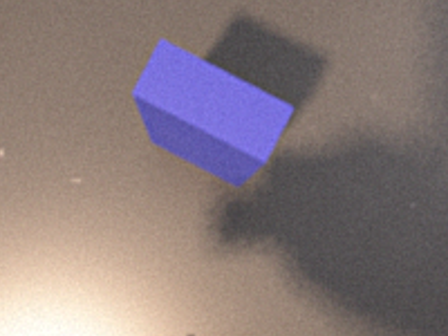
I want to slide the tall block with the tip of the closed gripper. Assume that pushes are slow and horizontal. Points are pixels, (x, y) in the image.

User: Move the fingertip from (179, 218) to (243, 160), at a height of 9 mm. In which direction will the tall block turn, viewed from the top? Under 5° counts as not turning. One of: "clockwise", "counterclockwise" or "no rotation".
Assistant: counterclockwise
